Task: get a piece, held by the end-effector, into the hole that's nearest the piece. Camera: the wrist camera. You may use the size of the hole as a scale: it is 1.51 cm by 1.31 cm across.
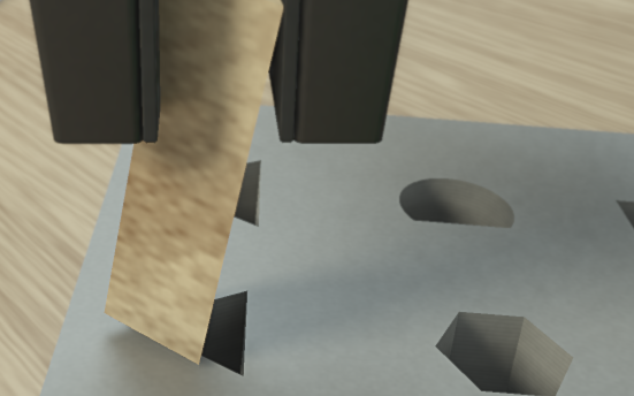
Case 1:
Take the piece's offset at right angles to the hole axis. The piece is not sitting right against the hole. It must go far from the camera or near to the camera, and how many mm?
Far from the camera, by 0.7 mm.
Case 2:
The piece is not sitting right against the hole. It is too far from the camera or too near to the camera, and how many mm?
Too near to the camera, by 0.7 mm.
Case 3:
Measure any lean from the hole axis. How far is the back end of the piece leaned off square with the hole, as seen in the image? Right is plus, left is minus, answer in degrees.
8°
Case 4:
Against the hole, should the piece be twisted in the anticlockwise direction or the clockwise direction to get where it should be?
clockwise
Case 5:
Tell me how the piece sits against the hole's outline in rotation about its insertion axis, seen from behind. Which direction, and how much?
Counterclockwise, 4 degrees
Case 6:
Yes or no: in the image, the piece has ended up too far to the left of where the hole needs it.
Yes
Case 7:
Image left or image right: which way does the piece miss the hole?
Image left
